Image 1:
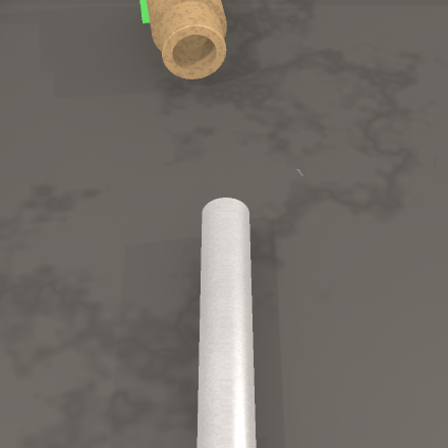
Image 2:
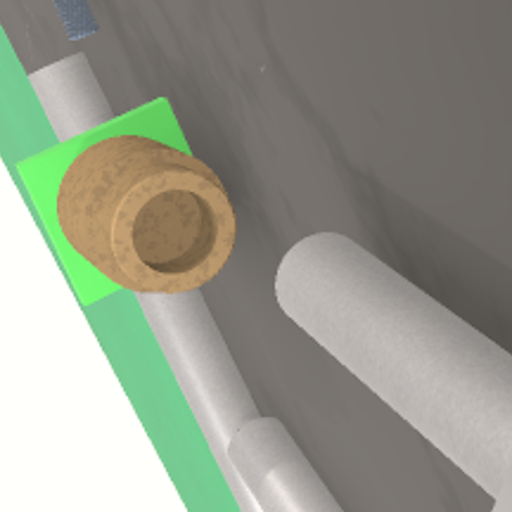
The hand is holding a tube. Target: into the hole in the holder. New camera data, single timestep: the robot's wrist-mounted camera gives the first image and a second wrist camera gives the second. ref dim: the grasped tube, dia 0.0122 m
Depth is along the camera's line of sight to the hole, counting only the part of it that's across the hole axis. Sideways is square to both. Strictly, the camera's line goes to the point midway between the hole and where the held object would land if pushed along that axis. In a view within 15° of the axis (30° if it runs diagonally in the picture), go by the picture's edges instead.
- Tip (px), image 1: (225, 214)
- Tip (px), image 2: (321, 279)
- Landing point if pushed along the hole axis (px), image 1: (195, 68)
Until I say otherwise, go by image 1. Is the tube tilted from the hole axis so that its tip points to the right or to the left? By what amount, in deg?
Right, 8 degrees
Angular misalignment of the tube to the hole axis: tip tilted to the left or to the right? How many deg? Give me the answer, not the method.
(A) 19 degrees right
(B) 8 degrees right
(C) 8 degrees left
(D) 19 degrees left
B
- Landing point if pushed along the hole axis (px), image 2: (206, 216)
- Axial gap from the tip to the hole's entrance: 61.9 mm
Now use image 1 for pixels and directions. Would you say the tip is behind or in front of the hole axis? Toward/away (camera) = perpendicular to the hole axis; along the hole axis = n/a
Behind
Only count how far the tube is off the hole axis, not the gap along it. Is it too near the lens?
No
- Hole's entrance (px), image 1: (194, 53)
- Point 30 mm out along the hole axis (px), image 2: (222, 260)
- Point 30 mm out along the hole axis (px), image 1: (207, 118)
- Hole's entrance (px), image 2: (175, 231)
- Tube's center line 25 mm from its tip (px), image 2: (399, 340)
